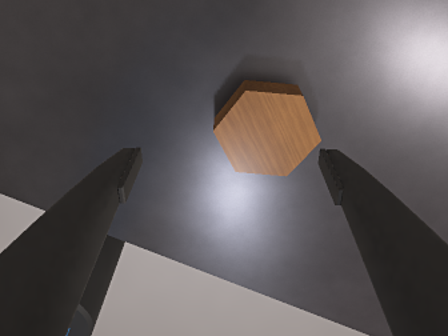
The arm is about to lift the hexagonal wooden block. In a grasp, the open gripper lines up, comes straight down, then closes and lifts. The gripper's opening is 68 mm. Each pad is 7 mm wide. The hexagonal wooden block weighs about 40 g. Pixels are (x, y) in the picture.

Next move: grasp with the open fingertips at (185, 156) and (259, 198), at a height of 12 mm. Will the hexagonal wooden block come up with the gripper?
No
